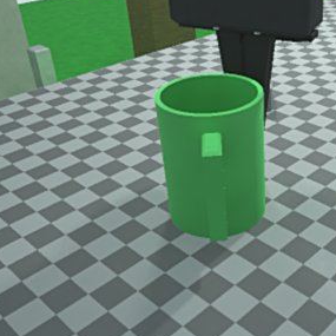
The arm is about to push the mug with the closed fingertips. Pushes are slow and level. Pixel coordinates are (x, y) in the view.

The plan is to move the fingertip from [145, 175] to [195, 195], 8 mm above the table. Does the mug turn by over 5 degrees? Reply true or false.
false

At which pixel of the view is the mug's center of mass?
[214, 165]

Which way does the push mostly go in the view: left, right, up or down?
right
